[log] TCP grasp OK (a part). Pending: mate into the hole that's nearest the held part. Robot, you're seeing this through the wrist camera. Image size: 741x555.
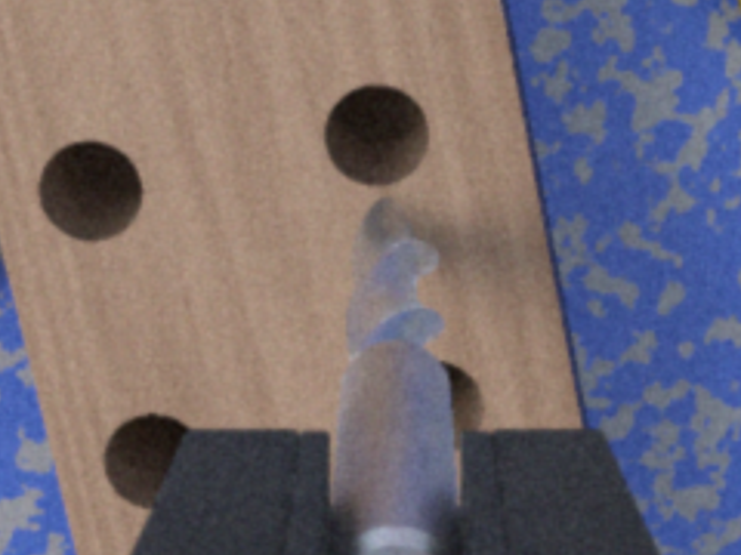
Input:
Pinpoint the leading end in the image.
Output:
(395, 236)
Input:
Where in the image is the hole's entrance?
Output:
(376, 135)
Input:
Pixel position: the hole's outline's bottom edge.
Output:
(376, 186)
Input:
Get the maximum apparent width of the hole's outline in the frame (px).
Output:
105 px
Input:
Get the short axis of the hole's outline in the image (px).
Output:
102 px
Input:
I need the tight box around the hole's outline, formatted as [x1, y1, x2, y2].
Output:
[324, 84, 429, 186]
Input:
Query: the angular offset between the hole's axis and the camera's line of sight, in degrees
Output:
12°
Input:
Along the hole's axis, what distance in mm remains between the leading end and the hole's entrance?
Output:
Hard to tell when looking along the axis: roughly 0 to 19 mm. A side view would settle it.
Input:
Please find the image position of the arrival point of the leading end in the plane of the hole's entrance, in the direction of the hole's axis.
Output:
(395, 233)
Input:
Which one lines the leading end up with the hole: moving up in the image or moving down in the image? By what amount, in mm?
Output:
up, 11 mm
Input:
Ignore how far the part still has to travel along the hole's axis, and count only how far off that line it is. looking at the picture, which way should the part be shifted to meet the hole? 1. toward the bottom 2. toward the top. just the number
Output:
2
